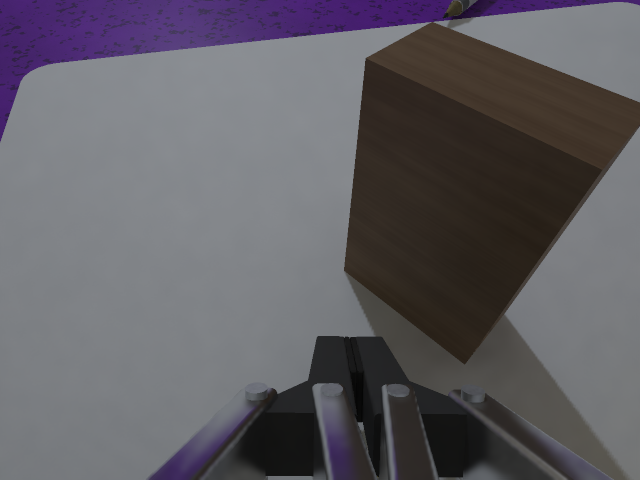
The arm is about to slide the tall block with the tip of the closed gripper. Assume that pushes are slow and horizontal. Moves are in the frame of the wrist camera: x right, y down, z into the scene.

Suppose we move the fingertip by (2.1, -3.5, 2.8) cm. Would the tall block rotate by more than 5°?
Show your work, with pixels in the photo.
The push goes from (349, 358) to (403, 240).
In the photo, it goes mostly up.
The center of mass is at (450, 214). Projected to the push's height, it's at (429, 269).
The push's line passes left of the center of mass.
Pushing up, left of the center of mass, turns it clockwise.
Answer: Yes
